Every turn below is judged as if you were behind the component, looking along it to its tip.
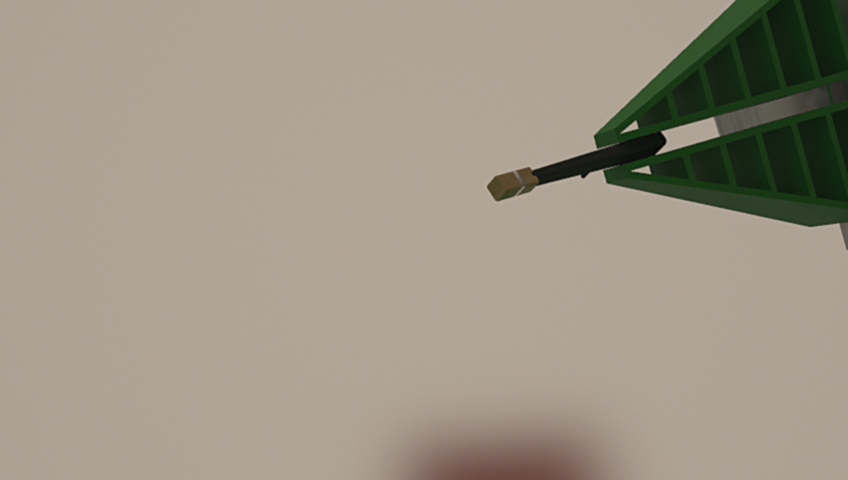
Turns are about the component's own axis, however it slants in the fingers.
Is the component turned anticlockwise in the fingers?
no
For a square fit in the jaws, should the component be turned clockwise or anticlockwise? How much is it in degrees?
anticlockwise, 25°
